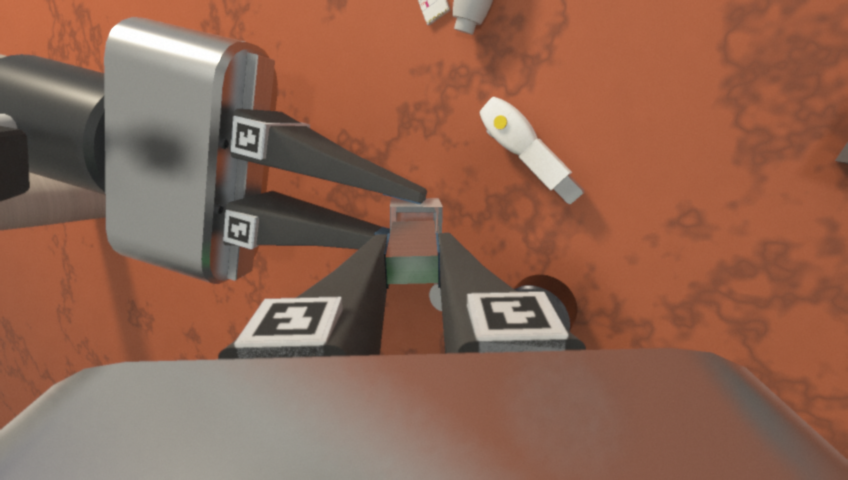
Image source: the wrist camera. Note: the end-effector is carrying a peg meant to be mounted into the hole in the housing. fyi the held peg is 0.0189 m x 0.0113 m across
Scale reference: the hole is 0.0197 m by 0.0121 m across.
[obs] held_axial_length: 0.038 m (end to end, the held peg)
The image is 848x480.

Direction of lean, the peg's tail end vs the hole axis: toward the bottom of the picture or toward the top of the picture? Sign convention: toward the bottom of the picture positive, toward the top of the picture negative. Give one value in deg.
7
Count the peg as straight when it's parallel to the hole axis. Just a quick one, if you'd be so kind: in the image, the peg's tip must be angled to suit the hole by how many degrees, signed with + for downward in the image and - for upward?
+7°
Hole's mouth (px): (416, 224)
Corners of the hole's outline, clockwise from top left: (396, 212), (436, 212), (435, 236), (396, 236)
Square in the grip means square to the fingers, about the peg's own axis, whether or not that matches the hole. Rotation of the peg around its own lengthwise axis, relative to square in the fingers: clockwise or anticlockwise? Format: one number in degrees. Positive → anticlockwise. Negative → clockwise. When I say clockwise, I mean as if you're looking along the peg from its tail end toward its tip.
0
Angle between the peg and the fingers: 0 degrees
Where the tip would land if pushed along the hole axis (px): (412, 224)
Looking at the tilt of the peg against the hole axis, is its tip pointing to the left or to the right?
Right
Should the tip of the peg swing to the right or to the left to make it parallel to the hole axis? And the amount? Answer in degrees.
3 degrees left
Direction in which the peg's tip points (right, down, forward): [-0.01, -0.38, 0.92]
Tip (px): (413, 232)
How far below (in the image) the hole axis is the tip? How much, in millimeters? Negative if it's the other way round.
0
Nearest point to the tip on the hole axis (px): (417, 232)
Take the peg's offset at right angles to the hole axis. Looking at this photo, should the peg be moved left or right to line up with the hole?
It should be moved right.
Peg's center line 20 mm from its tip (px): (413, 250)
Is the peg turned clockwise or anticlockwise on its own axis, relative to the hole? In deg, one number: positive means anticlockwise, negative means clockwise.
3
